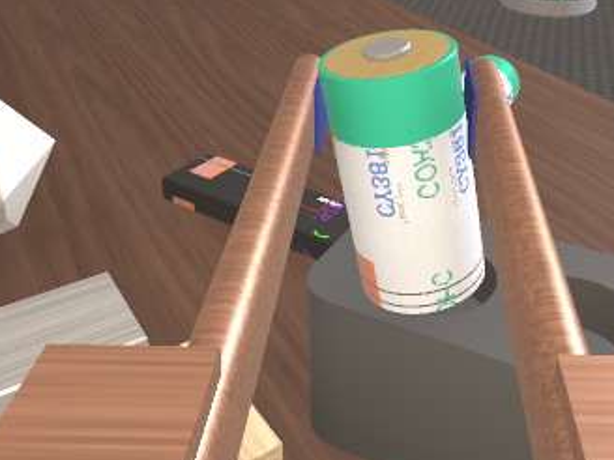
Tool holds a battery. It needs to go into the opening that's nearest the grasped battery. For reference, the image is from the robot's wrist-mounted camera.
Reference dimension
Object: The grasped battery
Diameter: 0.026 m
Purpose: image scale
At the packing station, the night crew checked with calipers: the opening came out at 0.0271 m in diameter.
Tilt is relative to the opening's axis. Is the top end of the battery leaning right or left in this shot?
Left.
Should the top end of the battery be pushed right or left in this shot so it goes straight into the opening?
Right.
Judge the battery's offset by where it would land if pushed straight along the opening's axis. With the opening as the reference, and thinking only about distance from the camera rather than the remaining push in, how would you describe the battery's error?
Closer to the camera than the target
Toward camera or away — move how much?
5.6 mm away from the camera.
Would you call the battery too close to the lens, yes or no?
Yes
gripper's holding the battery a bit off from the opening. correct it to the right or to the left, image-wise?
to the right
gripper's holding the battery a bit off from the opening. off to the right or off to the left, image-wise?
to the left
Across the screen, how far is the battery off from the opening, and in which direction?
2.5 mm to the left
